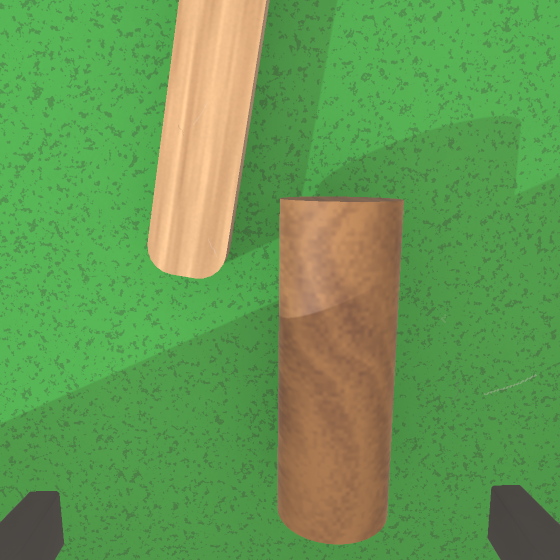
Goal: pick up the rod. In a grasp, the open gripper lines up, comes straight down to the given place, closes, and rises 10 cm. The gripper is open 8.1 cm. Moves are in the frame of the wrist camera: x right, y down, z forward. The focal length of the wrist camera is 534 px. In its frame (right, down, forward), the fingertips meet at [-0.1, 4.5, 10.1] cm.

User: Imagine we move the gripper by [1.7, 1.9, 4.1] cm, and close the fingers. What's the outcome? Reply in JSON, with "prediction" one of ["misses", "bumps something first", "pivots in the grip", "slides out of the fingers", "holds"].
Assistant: {"prediction": "misses"}

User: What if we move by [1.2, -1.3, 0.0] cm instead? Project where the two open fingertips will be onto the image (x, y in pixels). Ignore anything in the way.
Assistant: [126, 451] and [553, 446]

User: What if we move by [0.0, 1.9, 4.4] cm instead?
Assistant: [128, 517] and [425, 513]

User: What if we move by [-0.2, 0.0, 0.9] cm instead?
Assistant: [72, 498] and [463, 493]

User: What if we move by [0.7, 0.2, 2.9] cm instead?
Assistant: [139, 471] and [470, 467]
